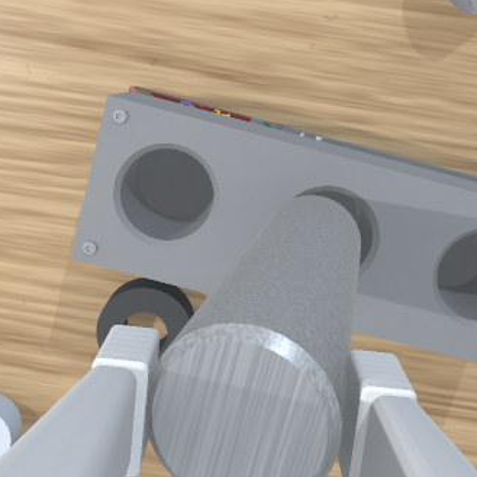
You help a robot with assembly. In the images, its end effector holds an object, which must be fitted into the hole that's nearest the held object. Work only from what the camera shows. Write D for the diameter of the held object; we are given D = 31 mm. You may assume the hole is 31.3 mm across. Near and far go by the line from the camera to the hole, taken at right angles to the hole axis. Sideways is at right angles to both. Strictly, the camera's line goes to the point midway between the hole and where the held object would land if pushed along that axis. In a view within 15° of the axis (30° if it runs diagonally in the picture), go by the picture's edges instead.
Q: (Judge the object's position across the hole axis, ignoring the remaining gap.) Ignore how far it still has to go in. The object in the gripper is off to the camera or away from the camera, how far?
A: To the camera, 2.6 mm.
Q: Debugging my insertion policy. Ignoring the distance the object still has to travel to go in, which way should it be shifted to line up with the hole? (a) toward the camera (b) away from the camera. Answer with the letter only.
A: b
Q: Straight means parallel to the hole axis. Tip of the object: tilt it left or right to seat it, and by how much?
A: Left by 9.6°
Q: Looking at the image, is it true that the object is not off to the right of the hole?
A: Yes
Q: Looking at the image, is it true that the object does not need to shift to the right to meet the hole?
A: No
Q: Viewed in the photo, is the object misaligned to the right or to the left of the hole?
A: Left
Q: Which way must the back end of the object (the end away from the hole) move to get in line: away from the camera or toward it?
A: Away from the camera
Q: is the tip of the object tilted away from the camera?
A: yes
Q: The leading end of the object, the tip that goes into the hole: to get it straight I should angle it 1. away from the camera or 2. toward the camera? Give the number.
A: 2
